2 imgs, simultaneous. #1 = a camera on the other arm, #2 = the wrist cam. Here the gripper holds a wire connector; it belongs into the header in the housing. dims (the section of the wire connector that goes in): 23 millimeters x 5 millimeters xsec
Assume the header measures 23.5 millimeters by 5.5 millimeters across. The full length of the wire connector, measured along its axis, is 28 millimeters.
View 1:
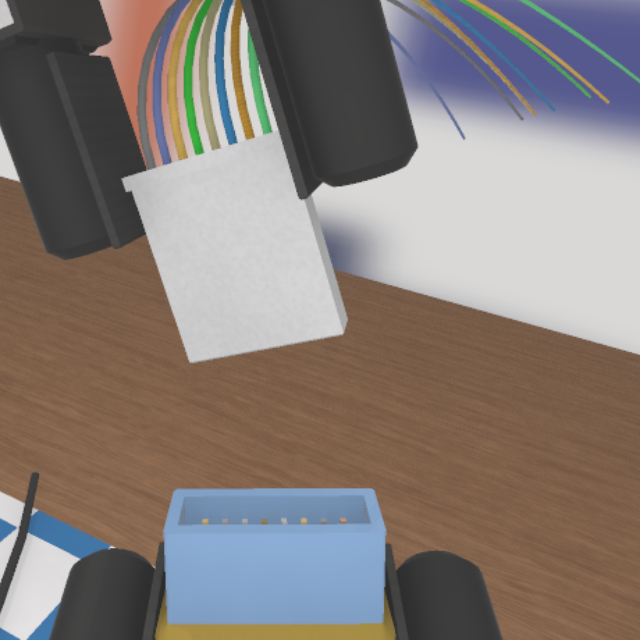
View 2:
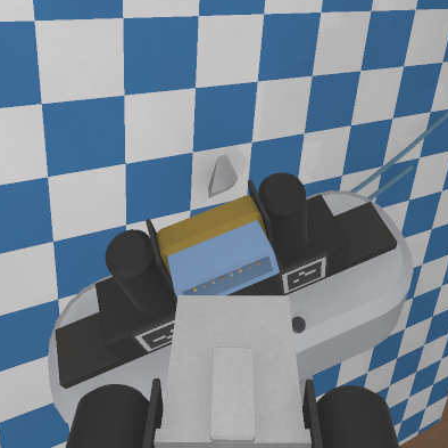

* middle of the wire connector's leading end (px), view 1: (268, 343)
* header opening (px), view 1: (274, 509)
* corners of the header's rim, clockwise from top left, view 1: (184, 496), (363, 495), (371, 524), (177, 524)
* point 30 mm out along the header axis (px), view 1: (272, 279)
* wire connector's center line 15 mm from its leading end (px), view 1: (237, 243)
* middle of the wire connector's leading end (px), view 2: (233, 302)
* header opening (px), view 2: (228, 281)
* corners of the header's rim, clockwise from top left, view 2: (181, 292), (268, 255), (273, 270), (188, 306)
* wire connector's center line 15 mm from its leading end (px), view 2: (233, 371)
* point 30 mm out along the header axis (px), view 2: (267, 389)
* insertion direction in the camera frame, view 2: [-0.27, -0.40, 0.88]
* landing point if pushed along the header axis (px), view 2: (213, 248)
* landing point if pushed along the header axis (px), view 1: (269, 456)
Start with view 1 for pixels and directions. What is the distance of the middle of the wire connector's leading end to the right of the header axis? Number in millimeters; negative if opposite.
-0.6
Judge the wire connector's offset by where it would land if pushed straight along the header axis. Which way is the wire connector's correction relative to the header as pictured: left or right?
Right
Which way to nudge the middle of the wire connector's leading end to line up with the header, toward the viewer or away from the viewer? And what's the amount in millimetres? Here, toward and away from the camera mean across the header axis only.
toward, 12.1 mm
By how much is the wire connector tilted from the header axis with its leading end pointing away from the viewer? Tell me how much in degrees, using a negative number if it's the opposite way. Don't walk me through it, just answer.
0
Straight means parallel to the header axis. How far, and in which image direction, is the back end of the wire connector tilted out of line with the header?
16° to the left
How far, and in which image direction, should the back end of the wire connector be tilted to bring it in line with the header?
16° to the right
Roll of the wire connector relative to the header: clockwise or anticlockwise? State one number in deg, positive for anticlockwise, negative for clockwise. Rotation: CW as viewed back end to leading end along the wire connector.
-15
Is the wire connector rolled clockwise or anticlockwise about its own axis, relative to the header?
clockwise
